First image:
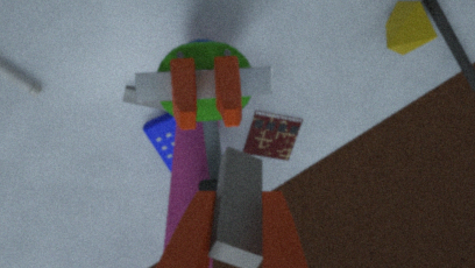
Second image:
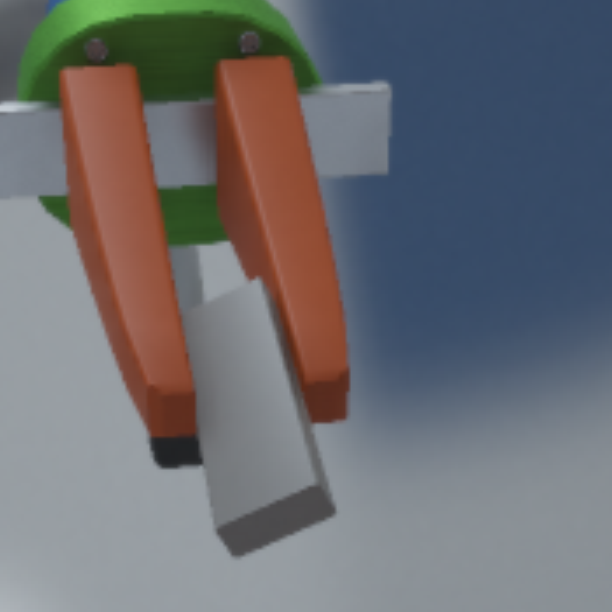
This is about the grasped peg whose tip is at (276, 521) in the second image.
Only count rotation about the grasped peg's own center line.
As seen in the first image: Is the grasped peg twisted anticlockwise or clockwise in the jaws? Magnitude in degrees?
25° clockwise
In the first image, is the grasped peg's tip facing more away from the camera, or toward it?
Away
